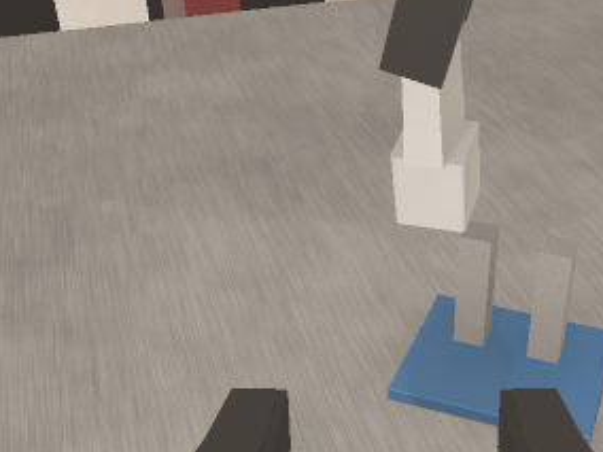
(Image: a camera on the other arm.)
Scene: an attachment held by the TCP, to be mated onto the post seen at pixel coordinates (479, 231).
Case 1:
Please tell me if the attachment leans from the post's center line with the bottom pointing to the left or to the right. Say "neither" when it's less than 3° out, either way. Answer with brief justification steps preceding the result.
Bottom at (438, 206)
30 mm back along its center line: (434, 113)
If it were straight, that would be at (442, 103)
The difference has a component of 7.5 px to the left
At about 4.01 px/mm, that's 7.5 / 4.01 = 1.9 mm
Its top leans asin(1.9 / 30) = 4° that way, so its bottom points to the right
=> right

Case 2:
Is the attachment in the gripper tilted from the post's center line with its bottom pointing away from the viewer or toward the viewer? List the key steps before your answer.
Bottom at (438, 206)
30 mm back along its center line: (434, 113)
If it were straight, that would be at (442, 103)
The difference has a component of 8.4 px toward the viewer
At about 1.72 px/mm, that's 8.4 / 1.72 = 4.9 mm
Its top leans asin(4.9 / 30) = 9° that way, so its bottom points away from the viewer
=> away

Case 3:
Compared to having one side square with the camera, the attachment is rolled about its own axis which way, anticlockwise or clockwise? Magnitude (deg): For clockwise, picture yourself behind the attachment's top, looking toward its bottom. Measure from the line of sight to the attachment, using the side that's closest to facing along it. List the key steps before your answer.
Across its bottom, its midline runs from (405, 201) to (472, 210)
Square to the camera, that would run from (403, 207) to (473, 204)
So it's rolled about 16° clockwise
=> 16° clockwise

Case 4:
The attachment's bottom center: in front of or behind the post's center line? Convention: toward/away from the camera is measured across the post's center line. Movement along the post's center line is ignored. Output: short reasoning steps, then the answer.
Bottom at (438, 206), post at (479, 231)
Gap along the axis ≈ 8.6 mm
Pushed straight on, it lands at (437, 232)
Its miss has a component of 3.6 px toward the viewer
Scale that way ≈ 1.94 px/mm
Offset = 3.6 / 1.94 = 1.9 mm
=> in front

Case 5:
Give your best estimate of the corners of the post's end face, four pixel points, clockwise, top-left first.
(468, 220), (499, 226), (491, 242), (459, 236)

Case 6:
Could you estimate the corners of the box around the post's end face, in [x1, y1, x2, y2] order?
[459, 220, 499, 242]

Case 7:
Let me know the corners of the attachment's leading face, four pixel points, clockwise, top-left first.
(414, 180), (480, 188), (464, 233), (395, 223)

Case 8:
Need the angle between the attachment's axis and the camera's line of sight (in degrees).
50
